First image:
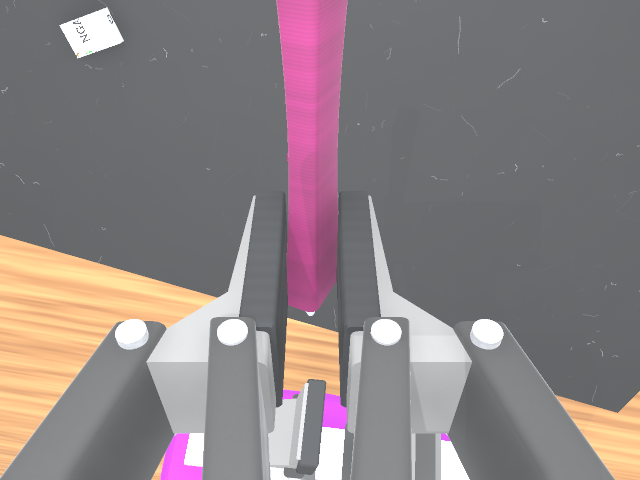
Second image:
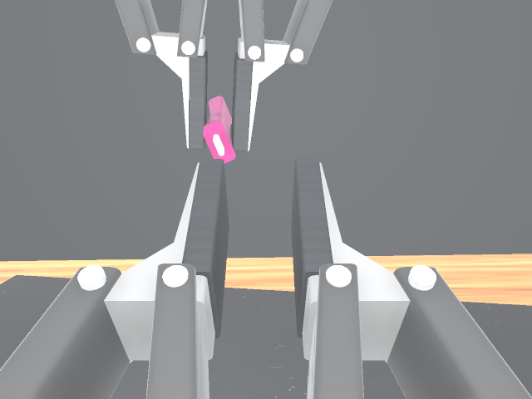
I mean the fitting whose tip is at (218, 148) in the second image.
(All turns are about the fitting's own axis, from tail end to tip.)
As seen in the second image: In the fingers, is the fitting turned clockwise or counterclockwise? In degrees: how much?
Counterclockwise, 25°
